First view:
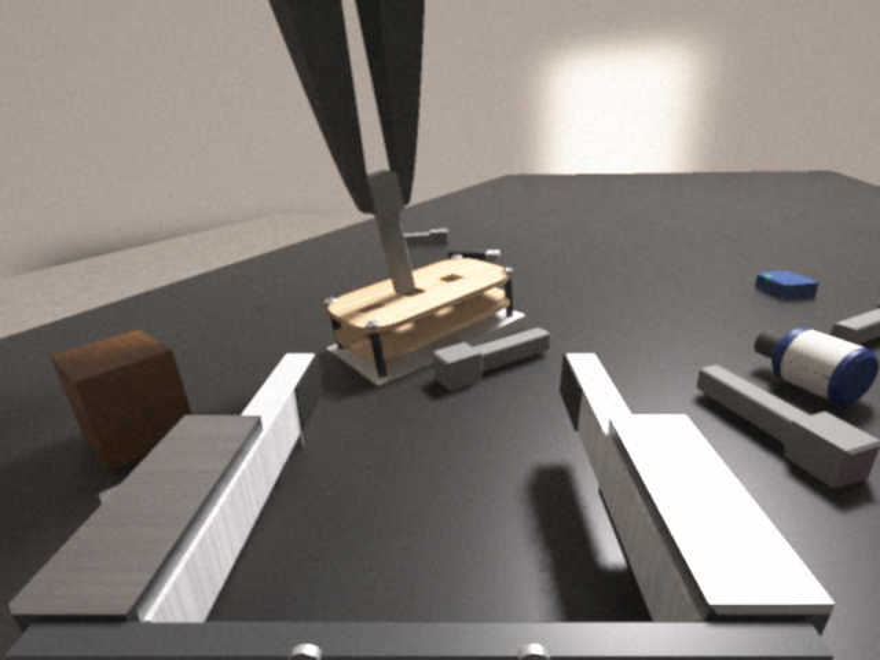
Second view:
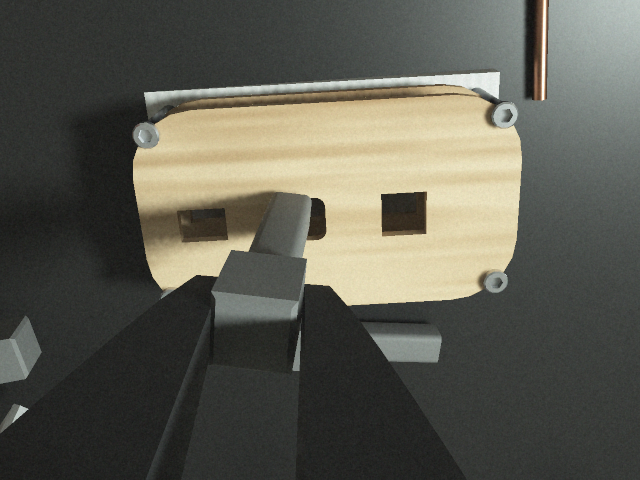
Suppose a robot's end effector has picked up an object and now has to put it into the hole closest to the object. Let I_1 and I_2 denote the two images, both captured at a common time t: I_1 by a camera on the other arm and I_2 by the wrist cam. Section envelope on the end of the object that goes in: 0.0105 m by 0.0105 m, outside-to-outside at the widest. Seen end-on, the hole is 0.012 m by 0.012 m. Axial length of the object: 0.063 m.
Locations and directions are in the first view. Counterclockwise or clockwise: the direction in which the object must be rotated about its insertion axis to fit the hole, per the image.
counterclockwise
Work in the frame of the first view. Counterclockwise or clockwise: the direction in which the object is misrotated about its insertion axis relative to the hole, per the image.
clockwise
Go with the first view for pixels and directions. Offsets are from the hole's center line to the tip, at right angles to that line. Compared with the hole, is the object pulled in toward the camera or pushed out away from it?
Pushed out
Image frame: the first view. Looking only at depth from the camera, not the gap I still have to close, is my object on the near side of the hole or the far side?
It's on the far side.
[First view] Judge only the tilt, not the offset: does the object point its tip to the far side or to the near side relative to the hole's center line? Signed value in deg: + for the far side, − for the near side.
2
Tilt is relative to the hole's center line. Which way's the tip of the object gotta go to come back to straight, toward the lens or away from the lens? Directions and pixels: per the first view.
Toward
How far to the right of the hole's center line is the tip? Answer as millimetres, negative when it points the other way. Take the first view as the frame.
-4
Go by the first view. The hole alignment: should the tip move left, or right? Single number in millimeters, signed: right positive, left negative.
4
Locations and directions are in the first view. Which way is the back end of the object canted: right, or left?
It's canted left.
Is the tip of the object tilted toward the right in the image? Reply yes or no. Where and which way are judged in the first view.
yes
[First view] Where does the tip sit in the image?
(404, 289)
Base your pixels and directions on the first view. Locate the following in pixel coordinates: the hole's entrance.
(413, 292)
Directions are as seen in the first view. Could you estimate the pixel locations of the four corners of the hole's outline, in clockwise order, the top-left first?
(398, 293), (416, 286), (428, 291), (410, 298)
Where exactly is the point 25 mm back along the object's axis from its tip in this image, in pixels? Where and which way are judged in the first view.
(394, 246)
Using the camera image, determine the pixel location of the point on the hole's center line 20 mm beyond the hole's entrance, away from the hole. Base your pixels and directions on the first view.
(407, 257)
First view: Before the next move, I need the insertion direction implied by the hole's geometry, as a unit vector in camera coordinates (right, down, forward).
[0.11, 0.90, 0.42]
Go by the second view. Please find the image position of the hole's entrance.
(303, 219)
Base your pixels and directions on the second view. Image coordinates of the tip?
(290, 212)
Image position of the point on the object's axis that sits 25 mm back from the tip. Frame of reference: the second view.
(278, 249)
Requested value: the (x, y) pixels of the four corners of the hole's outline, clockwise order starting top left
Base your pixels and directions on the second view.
(279, 199), (324, 197), (326, 239), (282, 242)
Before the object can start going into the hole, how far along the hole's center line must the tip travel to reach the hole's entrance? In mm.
2 mm
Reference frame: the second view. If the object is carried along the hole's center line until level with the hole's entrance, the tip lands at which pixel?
(290, 209)
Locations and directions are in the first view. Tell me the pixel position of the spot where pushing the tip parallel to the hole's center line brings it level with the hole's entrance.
(405, 292)
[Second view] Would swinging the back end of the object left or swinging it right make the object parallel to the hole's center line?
Right
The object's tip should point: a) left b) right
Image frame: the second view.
a
